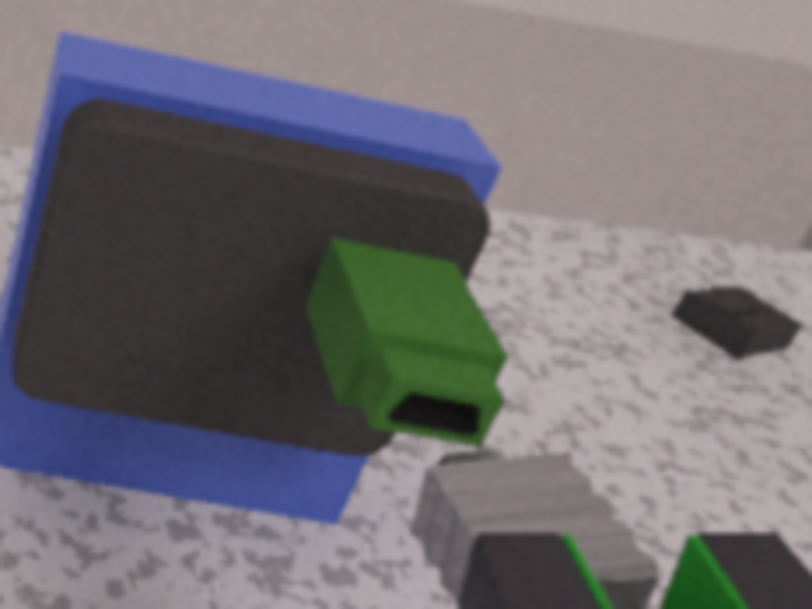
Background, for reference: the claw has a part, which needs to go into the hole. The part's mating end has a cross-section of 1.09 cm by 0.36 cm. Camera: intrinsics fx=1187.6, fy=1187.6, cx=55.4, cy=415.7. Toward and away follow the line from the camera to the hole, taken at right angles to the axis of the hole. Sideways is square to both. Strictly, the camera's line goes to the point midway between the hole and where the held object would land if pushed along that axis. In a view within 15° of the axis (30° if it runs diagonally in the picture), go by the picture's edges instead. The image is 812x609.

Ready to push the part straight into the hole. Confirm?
Not yet. Tilt the part's rear end 7° left and 6° to the near side, pivoting on its tip. Turn it 12° clockwise, as seen from its rear end. Move the part 1 mm left and 4 mm to the near side. Then push it straight in.
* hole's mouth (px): (437, 413)
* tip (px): (465, 459)
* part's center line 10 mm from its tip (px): (502, 512)
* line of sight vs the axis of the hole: 39°
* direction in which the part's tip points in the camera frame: [-0.16, -0.60, 0.79]
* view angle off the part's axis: 48°
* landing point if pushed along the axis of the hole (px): (453, 433)
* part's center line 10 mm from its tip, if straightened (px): (489, 511)
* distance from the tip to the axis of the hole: 4 mm
